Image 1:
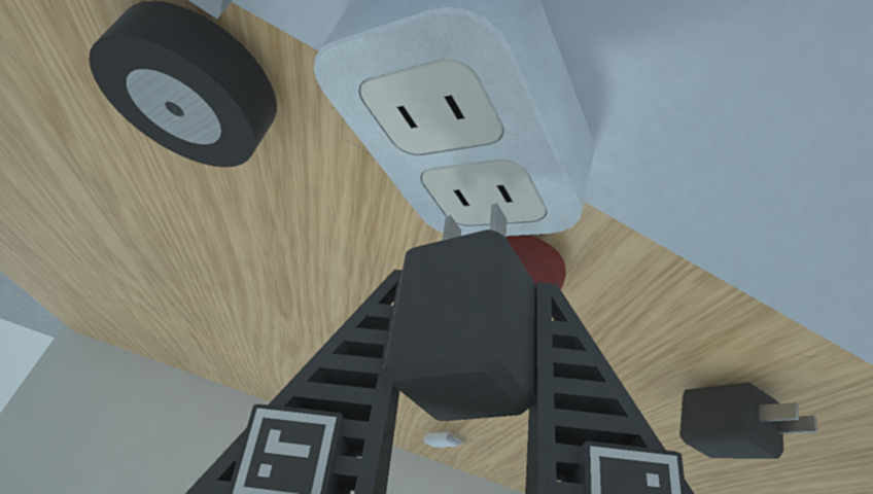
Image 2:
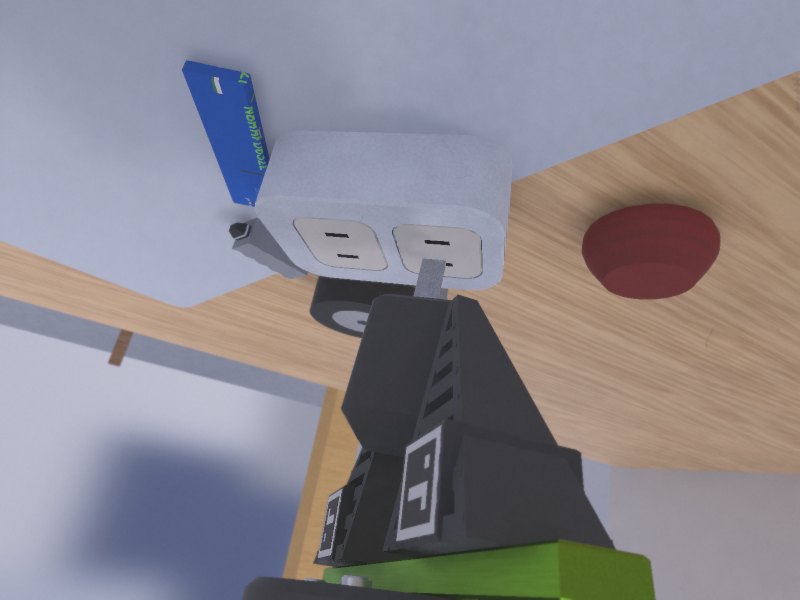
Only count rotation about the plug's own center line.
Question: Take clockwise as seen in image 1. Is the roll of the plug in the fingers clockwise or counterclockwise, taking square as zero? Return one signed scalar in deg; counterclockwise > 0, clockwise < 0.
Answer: 28
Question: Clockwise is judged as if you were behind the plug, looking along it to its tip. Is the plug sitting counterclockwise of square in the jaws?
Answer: Yes
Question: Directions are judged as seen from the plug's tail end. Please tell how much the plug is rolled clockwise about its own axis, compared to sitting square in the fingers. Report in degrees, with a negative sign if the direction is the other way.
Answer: -28
